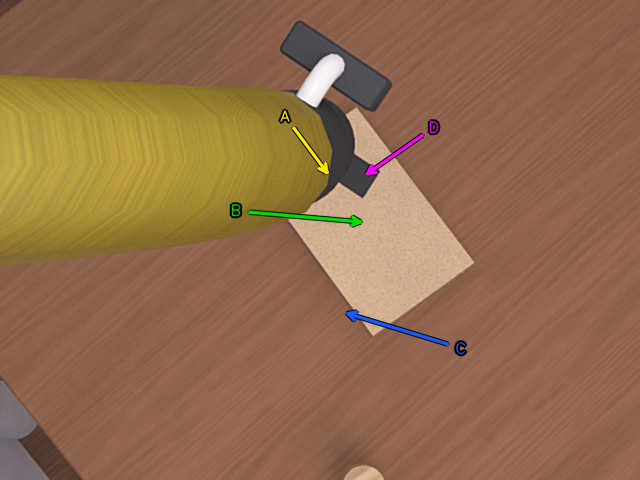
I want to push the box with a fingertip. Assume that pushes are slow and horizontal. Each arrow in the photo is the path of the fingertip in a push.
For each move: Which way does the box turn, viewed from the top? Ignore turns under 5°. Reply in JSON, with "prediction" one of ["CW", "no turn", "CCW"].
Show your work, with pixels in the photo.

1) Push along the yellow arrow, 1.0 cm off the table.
Center of mass: (363, 221)
Path: (293, 128) to (327, 172)
The line of the push goes through the center of mass.
That leaves almost no lever to turn it.
Answer: {"prediction": "no turn"}
